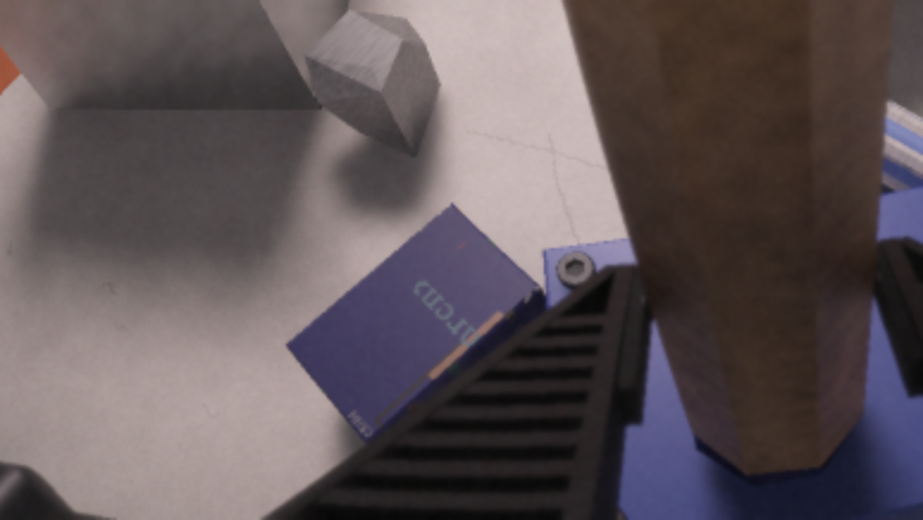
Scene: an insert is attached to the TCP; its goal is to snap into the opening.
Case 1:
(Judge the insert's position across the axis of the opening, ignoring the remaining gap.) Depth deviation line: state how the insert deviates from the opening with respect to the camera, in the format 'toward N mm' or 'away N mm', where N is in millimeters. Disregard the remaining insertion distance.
toward 0.7 mm
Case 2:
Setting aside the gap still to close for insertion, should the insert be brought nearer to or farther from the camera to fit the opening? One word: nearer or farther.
farther
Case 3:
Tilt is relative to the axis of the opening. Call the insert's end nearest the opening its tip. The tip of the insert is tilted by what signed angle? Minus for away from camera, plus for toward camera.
+2.8°
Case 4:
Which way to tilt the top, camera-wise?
Toward the camera.
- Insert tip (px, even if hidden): (774, 395)
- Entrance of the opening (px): (771, 404)
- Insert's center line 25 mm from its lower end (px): (765, 320)
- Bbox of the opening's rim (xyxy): [686, 329, 857, 484]
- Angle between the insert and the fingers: 54.7 degrees
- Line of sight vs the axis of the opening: 18.5 degrees
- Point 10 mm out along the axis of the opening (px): (768, 382)
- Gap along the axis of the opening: 6.3 mm
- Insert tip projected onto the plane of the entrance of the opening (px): (775, 409)
